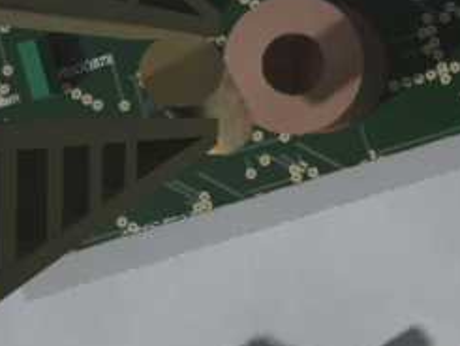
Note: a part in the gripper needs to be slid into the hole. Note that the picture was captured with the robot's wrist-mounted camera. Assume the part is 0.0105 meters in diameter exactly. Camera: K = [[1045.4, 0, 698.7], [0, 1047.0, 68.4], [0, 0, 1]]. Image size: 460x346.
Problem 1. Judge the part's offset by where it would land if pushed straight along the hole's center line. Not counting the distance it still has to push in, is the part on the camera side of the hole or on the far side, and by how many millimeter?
On the far side, 9 mm.

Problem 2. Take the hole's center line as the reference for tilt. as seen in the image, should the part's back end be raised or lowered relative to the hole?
it should be lowered.

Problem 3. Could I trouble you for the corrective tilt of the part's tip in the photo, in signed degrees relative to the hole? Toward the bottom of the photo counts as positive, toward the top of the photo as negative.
-12°

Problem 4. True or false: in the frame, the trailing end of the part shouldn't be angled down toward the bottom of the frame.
False

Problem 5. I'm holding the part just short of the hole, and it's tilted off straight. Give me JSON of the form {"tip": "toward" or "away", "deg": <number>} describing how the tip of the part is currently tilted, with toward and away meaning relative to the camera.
{"tip": "away", "deg": 17}

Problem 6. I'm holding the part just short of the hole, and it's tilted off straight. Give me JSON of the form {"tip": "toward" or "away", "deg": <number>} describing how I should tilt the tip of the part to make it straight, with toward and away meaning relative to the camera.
{"tip": "toward", "deg": 17}

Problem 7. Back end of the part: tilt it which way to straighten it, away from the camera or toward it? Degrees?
Away from the camera, 17°

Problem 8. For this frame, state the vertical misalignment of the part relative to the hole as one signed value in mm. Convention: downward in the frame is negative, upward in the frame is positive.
-11 mm

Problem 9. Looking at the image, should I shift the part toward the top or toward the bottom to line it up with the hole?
Shift it toward the top of the image.

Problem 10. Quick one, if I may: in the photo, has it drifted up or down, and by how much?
Down, 11 mm
